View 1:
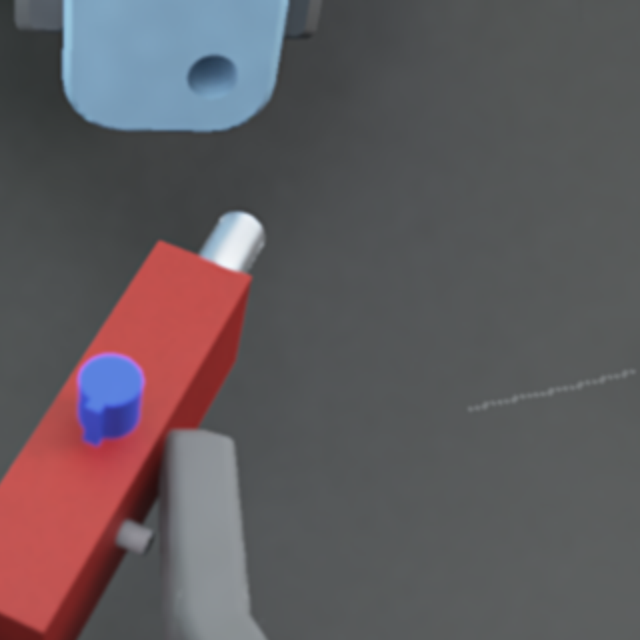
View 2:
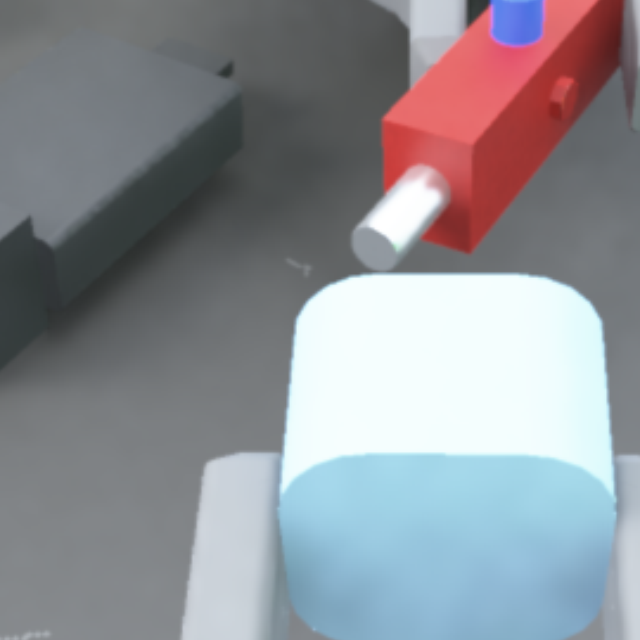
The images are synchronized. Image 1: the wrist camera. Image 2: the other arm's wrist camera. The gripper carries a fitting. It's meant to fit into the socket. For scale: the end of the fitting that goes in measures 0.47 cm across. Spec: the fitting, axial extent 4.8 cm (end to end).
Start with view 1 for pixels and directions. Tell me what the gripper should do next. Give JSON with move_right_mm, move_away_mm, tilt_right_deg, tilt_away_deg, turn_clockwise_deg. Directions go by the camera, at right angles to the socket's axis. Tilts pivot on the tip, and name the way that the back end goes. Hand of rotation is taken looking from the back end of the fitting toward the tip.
{"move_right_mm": -1.6, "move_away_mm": -2.8, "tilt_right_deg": 27, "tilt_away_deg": 0, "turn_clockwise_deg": 0}

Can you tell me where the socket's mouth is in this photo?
[212, 77]

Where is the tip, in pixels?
[242, 230]

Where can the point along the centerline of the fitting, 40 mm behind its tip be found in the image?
[40, 564]

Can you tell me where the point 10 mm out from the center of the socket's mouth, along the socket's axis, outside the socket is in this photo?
[217, 138]

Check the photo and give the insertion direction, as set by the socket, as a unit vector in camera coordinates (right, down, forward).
[0.02, -0.79, 0.62]

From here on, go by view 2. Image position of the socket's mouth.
[390, 410]

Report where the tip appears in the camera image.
[374, 249]

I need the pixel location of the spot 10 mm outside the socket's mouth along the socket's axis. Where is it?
[394, 315]

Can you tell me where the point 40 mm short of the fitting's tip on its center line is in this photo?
[562, 32]

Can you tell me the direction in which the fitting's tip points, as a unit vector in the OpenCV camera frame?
[-0.46, 0.65, -0.60]

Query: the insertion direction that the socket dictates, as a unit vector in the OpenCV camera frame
[-0.02, 0.79, -0.61]

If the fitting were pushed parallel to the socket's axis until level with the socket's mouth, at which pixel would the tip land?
[364, 431]

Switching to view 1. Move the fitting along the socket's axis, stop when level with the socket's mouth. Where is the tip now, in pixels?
[230, 98]

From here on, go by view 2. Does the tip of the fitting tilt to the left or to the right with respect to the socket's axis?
left

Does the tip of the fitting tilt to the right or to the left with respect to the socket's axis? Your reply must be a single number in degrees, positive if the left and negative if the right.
26.4
